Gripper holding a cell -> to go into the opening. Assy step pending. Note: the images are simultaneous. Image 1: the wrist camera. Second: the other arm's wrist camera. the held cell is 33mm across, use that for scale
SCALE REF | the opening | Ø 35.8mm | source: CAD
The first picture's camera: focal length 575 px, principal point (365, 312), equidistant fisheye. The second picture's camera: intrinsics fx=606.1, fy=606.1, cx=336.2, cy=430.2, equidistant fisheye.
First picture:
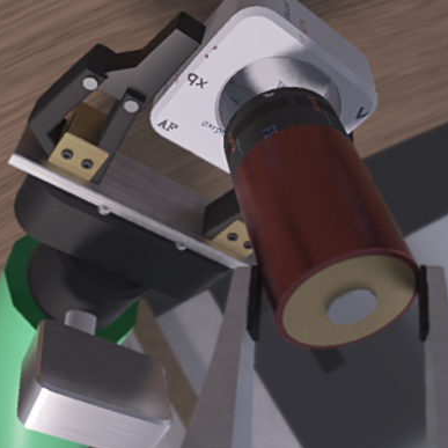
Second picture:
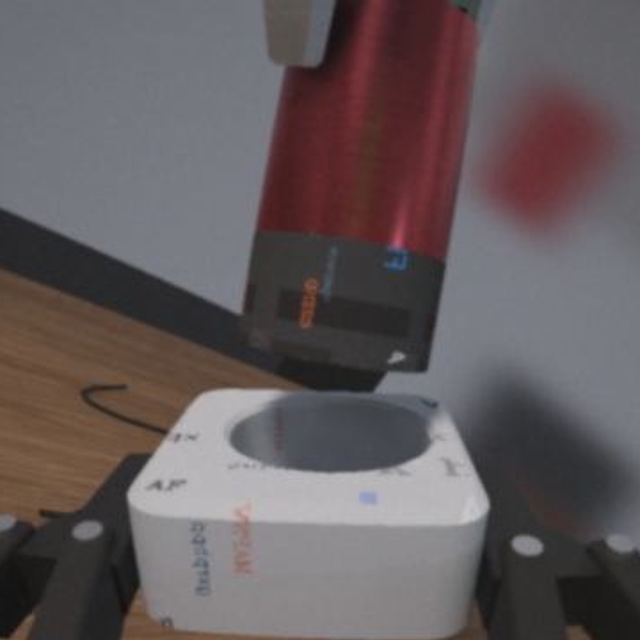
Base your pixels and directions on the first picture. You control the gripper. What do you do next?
Tilt the cell's tail end 11.9 degrees to the left, pivoting on its leading end. Then slide it straight in.
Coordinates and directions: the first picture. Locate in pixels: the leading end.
(281, 136)
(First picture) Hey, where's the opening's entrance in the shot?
(278, 110)
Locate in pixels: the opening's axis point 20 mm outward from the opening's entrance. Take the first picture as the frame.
(279, 152)
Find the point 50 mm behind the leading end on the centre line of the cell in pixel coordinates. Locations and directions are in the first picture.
(334, 266)
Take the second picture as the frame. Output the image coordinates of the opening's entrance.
(330, 428)
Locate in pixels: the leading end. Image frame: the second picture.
(332, 355)
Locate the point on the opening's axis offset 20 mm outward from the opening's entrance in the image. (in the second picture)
(332, 316)
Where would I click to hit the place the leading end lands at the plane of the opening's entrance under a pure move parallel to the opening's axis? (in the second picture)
(331, 426)
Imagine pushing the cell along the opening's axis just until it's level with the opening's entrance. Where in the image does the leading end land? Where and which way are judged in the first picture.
(279, 109)
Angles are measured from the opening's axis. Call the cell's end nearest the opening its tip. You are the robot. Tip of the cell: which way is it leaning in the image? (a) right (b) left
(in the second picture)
b
